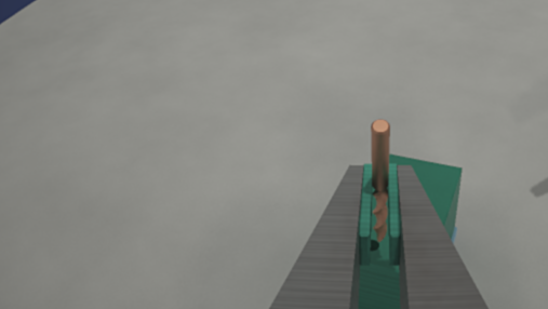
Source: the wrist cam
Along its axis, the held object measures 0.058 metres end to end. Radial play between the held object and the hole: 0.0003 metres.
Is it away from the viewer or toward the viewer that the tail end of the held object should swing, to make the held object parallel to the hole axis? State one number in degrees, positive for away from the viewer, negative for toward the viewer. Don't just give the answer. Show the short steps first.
Lower end at [379, 235]
50 mm back along its center line: [380, 146]
If it were straight, that would be at [380, 104]
The difference has a component of 35.2 px toward the viewer
At about 2.46 px/mm, that's 35.2 / 2.46 = 14.3 mm
Its tail end leans asin(14.3 / 50) = 17° that way, so its lower end points away from the viewer
=> 17
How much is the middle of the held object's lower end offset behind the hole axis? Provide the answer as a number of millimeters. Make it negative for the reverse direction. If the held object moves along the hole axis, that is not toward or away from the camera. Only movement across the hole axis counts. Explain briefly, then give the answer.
Lower end at [379, 235], hole at [371, 245]
Gap along the axis ≈ 8.2 mm
Pushed straight in, it lands at [379, 252]
Its miss has a component of 7.2 px toward the viewer
Scale that way ≈ 2.33 px/mm
Offset = 7.2 / 2.33 = 3.1 mm
=> -3.1
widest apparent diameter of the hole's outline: 15 px
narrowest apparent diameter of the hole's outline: 11 px
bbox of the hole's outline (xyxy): [364, 239, 379, 251]
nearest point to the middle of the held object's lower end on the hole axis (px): [371, 228]
